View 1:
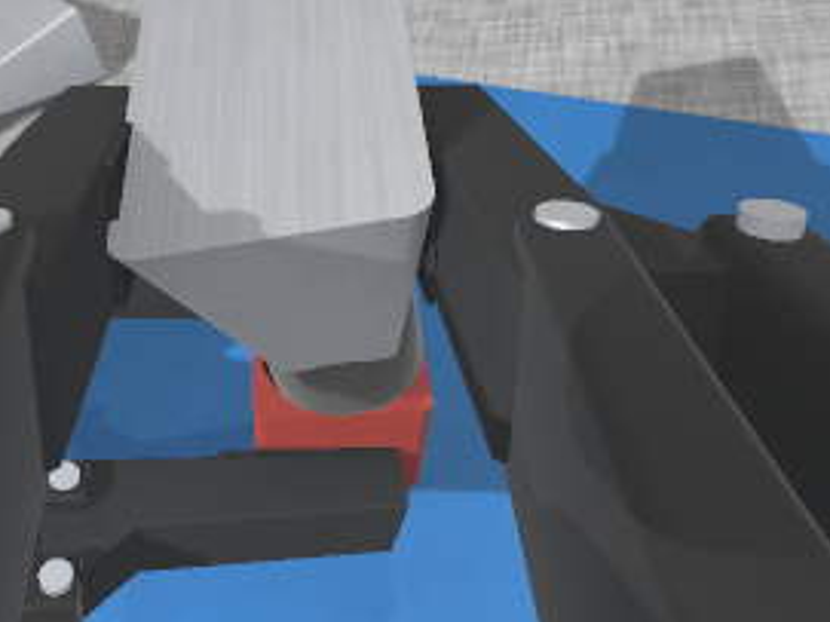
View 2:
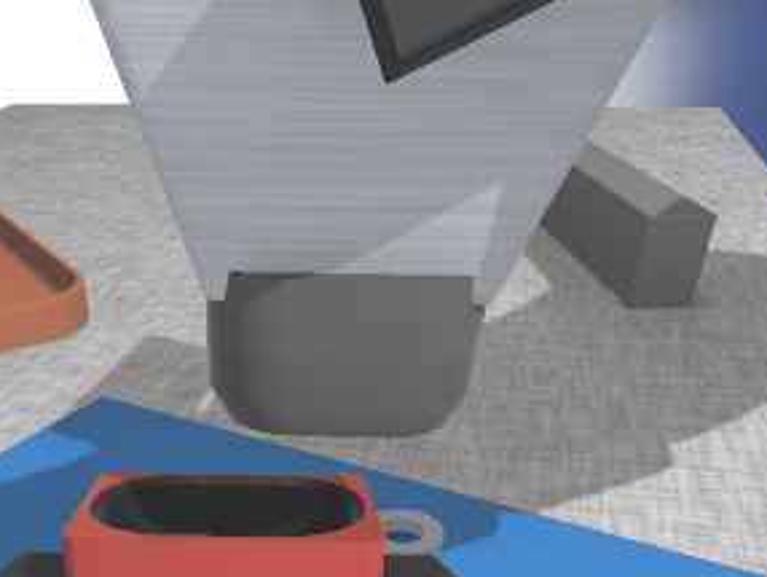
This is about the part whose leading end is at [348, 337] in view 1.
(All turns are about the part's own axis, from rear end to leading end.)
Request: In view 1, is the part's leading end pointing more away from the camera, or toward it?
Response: Away

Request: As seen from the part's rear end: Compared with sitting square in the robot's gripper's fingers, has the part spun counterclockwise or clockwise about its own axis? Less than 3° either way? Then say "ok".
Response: ok
